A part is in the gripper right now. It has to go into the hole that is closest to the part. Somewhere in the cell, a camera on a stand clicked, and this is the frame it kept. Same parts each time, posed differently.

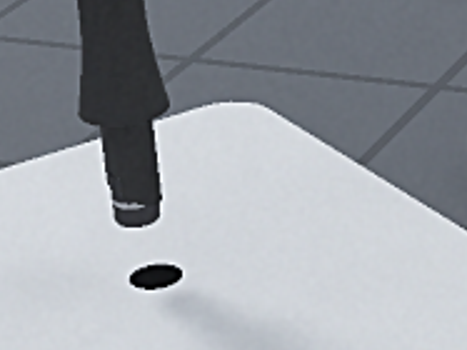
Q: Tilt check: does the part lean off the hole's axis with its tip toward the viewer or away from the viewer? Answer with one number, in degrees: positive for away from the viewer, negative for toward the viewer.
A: 0

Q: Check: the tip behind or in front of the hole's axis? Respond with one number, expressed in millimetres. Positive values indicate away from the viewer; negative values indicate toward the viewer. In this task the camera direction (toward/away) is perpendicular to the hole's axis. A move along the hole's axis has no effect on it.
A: -0.4

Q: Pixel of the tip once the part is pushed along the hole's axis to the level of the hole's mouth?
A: (145, 279)

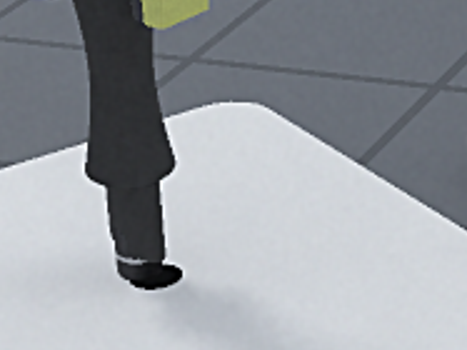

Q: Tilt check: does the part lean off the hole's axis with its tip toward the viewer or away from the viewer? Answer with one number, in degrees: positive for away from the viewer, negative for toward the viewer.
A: +3

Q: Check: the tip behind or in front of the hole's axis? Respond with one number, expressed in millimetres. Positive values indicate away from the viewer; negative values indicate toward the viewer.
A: +2.1

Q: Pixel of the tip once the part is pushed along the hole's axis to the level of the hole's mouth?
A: (140, 272)

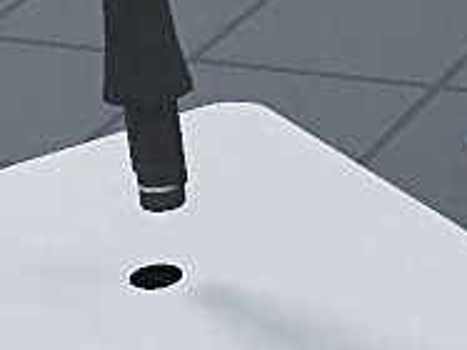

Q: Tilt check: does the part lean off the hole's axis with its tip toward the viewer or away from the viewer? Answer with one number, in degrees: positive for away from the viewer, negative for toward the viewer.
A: -5

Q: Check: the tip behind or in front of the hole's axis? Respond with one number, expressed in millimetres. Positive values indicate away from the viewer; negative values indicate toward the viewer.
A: +0.9

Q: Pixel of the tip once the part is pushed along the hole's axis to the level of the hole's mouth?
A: (171, 271)

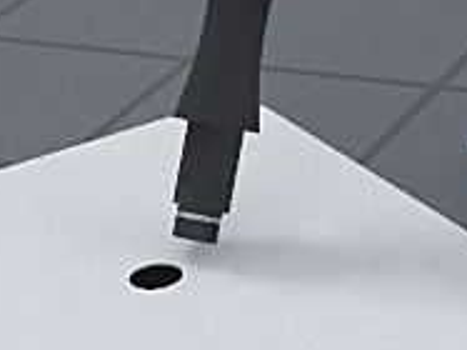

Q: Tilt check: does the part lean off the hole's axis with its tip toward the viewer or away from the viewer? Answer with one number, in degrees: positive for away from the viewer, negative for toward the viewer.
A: -25

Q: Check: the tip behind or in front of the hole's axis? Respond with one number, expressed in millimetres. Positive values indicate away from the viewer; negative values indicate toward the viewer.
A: +6.5

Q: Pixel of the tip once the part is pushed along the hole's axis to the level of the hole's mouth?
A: (195, 252)

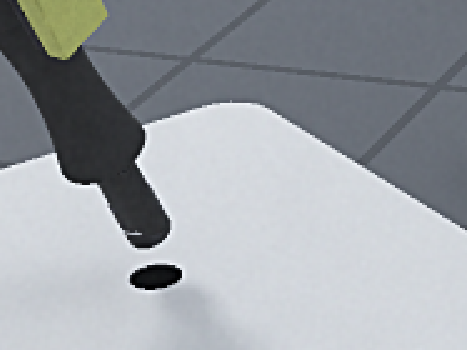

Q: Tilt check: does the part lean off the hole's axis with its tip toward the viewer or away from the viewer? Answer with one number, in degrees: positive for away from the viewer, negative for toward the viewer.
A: +16

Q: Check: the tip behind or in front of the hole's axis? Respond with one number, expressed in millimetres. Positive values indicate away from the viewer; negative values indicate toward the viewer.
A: +0.1

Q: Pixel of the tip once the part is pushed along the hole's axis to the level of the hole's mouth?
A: (156, 276)
